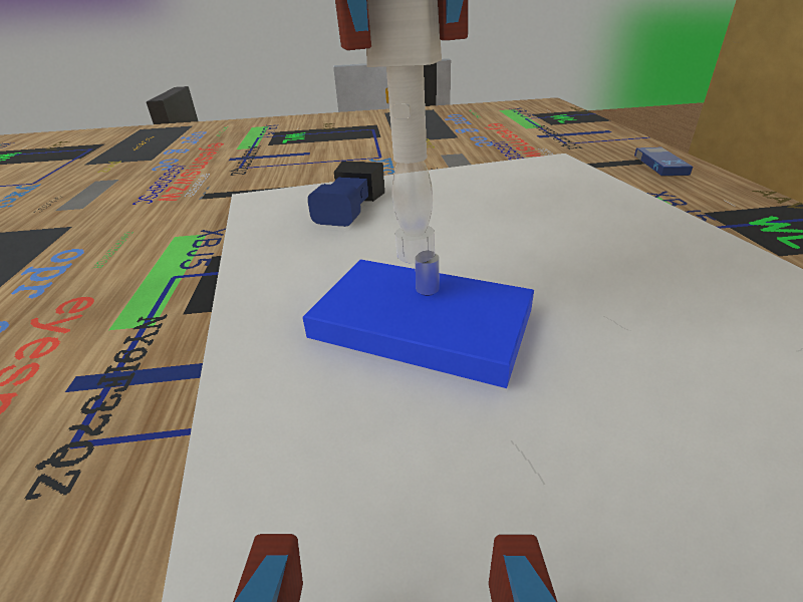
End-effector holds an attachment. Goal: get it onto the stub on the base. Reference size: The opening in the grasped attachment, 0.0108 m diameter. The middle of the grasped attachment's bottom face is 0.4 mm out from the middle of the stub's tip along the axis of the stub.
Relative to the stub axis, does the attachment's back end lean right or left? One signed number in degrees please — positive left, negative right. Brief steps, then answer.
Bottom at (415, 254)
50 mm back along its center line: (408, 133)
If it were straight, that would be at (412, 133)
The difference has a component of 4.1 px left
At about 2.73 px/mm, that's 4.1 / 2.73 = 1.5 mm
Its back end leans asin(1.5 / 50) = 2° that way, so its bottom points right
=> 2

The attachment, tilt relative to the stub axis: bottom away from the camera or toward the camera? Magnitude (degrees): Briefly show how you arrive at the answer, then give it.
If it were straight, the attachment would be seen about 62° from end-on
It's seen about 63° from end-on
Its back end leans 63 - 62 = 1° away from the camera, so its bottom points toward the camera
=> 1° toward

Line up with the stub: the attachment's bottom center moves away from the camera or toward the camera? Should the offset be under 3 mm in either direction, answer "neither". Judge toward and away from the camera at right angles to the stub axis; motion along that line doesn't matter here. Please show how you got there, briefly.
Bottom at (415, 254), stub at (427, 254)
Gap along the axis ≈ 0.4 mm
Pushed straight on, it lands at (415, 255)
Its miss has a component of 0.9 px toward the camera
Scale that way ≈ 1.1 px/mm
Offset = 0.9 / 1.1 = 0.8 mm
=> neither

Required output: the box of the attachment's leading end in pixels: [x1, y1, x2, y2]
[397, 246, 434, 263]

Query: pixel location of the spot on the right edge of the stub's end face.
(435, 254)

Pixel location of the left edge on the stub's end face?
(418, 254)

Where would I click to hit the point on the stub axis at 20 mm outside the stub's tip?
(426, 210)

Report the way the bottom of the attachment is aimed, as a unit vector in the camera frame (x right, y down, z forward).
[0.07, 0.83, 0.55]

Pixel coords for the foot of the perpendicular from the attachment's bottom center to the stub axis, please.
(427, 253)
